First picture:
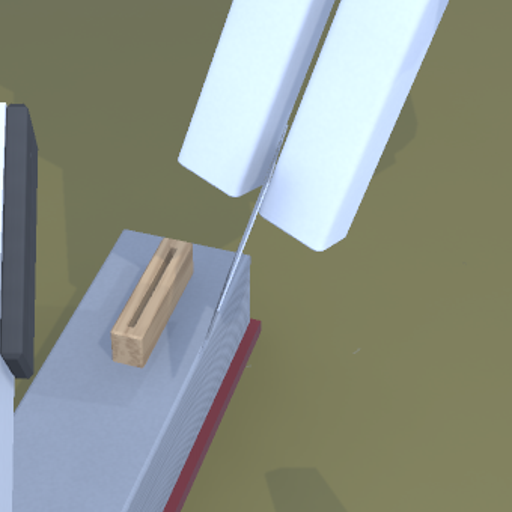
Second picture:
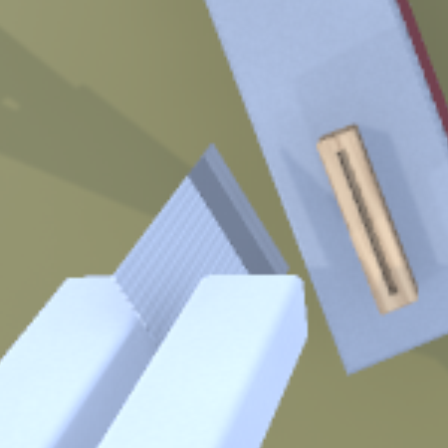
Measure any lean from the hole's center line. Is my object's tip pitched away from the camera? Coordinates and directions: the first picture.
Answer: No.
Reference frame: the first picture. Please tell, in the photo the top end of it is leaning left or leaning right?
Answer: right
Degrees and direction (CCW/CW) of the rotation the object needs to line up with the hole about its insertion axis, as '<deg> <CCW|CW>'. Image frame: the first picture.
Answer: 6 CW
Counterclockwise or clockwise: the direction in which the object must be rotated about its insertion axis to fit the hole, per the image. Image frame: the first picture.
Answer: clockwise
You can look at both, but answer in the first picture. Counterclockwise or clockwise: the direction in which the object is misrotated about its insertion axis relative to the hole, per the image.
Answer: counterclockwise
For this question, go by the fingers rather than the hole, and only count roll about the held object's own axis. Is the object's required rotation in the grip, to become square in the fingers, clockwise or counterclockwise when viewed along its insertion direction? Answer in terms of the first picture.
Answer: Clockwise
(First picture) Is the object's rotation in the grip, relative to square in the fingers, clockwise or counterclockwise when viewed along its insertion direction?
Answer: Counterclockwise
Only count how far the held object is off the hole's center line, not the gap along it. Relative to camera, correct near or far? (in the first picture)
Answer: Far
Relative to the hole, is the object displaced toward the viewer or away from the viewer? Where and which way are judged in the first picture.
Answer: Toward the viewer
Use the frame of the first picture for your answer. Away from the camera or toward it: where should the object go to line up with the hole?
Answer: Away from it
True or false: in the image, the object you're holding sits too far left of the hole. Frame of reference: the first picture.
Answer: False
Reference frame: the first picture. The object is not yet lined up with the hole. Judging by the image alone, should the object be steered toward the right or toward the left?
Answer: Toward the left
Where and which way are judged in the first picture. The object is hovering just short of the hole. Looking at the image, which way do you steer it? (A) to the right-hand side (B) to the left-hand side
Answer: B
